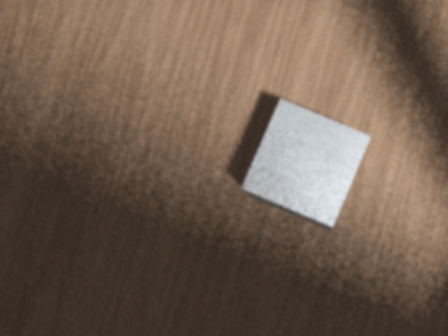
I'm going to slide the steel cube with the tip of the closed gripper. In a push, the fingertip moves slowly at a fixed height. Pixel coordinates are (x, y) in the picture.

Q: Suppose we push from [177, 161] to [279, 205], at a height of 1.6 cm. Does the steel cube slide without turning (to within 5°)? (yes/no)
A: no

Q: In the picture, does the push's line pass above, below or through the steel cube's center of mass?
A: Below it

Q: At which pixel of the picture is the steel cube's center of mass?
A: [306, 169]
